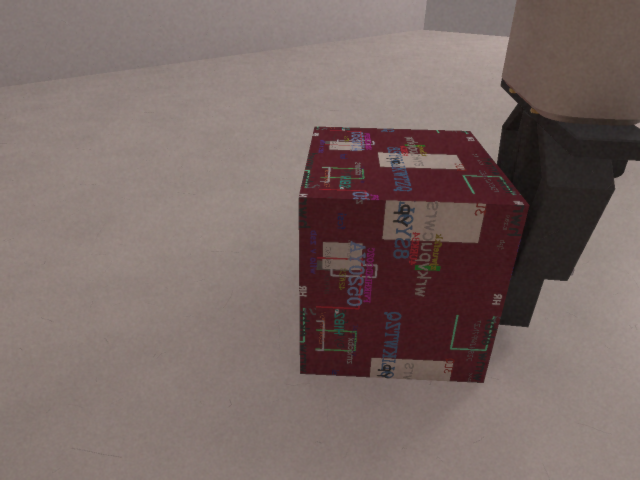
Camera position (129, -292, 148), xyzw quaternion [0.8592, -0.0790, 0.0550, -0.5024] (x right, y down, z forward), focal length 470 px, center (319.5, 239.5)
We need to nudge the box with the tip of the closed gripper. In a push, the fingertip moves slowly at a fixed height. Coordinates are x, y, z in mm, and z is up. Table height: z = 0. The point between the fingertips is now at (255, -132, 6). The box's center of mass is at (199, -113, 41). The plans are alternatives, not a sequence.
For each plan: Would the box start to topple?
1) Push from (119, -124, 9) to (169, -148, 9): No
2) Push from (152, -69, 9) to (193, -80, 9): No
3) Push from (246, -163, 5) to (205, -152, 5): No
